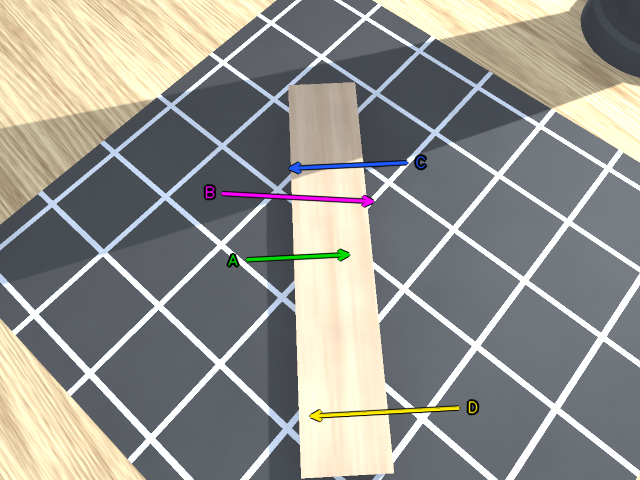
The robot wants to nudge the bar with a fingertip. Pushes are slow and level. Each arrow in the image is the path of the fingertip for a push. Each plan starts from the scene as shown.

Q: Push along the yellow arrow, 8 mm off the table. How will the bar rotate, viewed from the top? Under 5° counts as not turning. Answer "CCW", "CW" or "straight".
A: CW

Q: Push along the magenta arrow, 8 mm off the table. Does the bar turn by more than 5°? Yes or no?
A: Yes
